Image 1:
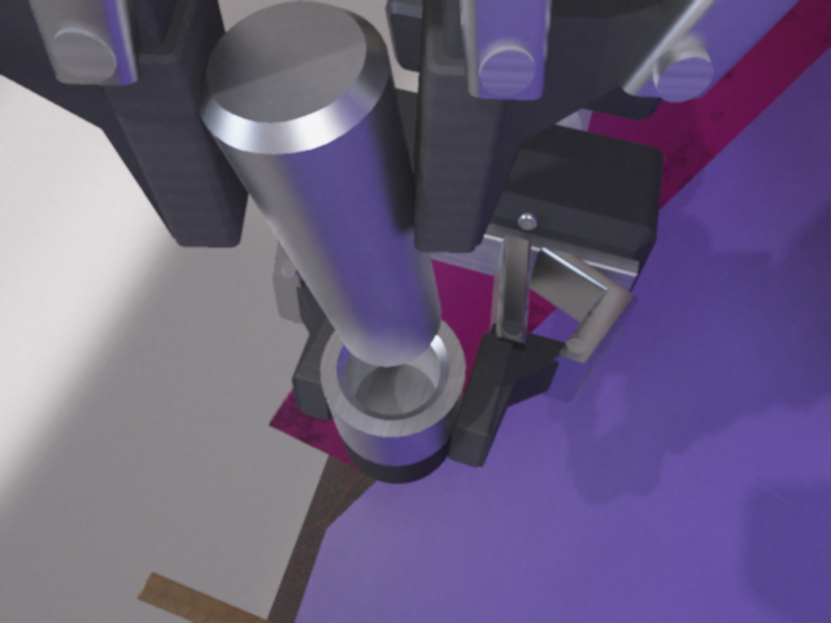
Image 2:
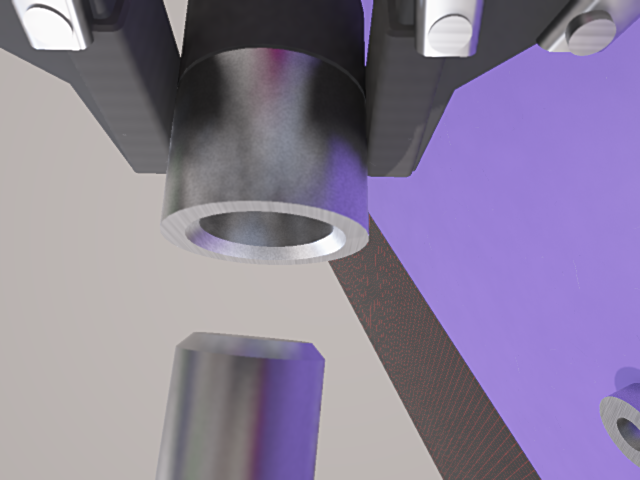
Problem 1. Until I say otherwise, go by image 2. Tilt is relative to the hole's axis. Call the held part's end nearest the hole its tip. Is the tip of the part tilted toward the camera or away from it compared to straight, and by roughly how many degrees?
Toward the camera, 7°

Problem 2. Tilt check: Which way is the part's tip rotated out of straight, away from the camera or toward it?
The tip is rotated 7° toward the camera.

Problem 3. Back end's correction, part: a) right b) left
a

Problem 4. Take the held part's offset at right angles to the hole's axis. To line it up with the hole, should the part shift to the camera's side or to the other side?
the other side

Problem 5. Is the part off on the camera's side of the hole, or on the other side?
the camera's side

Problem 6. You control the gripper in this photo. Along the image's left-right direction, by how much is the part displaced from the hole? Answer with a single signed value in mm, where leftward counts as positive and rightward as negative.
+1 mm

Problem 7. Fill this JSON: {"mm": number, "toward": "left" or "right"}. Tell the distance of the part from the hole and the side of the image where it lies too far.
{"mm": 1, "toward": "left"}

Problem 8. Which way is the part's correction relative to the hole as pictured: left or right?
Right
